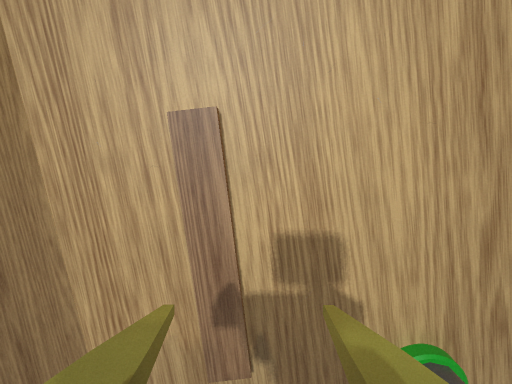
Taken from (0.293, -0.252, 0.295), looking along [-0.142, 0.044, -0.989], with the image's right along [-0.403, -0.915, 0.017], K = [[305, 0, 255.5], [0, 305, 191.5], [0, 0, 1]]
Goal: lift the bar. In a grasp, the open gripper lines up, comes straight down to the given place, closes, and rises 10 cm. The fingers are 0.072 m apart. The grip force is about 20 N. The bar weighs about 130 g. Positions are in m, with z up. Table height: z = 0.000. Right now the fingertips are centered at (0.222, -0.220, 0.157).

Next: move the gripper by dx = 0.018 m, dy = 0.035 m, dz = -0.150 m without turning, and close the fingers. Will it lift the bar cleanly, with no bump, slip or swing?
Yes.
